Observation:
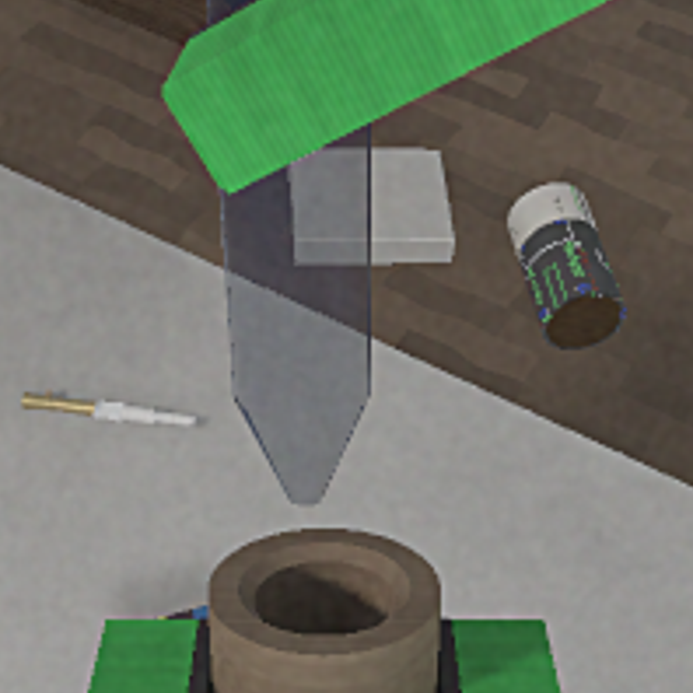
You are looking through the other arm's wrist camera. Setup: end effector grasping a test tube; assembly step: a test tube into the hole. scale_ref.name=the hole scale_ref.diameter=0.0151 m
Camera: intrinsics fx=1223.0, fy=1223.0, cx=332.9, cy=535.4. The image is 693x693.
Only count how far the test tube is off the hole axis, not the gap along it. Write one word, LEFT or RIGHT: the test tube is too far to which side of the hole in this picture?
LEFT
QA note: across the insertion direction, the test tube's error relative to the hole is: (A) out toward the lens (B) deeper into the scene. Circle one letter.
B
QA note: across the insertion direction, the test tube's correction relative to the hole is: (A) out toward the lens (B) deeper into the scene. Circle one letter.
A
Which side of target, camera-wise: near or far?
Far.
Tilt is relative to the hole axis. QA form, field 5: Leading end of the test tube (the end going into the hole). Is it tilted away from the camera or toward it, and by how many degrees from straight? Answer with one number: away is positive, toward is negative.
2°
